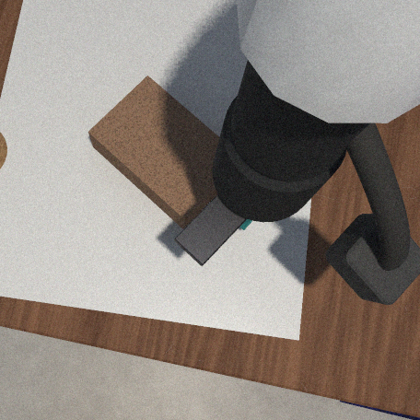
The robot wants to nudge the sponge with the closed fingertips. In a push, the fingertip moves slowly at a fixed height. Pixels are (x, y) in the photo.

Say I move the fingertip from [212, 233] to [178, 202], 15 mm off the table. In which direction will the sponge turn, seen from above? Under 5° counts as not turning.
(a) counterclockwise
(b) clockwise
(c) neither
b
